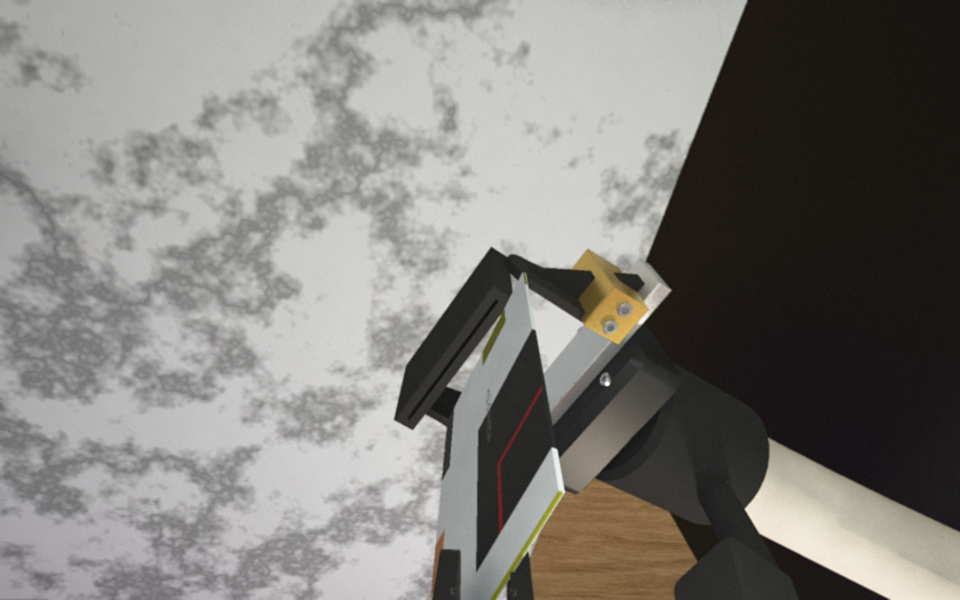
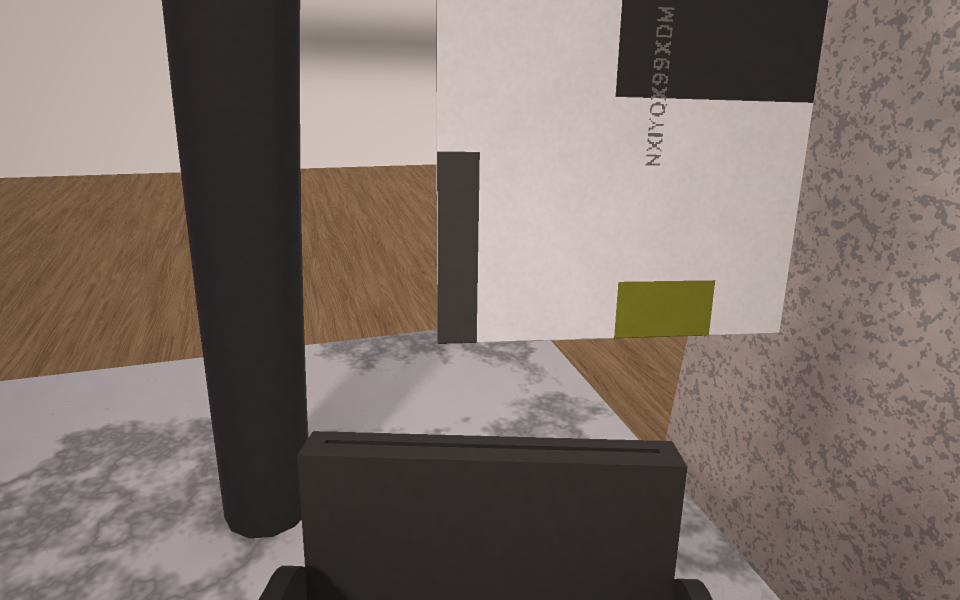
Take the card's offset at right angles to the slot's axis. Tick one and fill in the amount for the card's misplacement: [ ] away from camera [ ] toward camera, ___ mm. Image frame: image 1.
Toward camera, 15.4 mm

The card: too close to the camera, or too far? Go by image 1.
Too close

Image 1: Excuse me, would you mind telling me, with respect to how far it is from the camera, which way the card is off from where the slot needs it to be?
Too near the camera

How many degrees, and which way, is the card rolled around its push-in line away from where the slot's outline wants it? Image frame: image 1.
10.1° counterclockwise.

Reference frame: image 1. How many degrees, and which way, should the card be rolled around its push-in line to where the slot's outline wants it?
10.1° clockwise.

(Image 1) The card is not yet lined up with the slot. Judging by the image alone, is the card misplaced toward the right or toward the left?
Toward the right

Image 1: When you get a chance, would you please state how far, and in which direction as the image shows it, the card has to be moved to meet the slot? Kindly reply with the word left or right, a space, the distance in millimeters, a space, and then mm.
left 10.2 mm

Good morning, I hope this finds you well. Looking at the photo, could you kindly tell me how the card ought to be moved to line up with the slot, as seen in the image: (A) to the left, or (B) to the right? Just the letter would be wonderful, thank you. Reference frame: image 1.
A
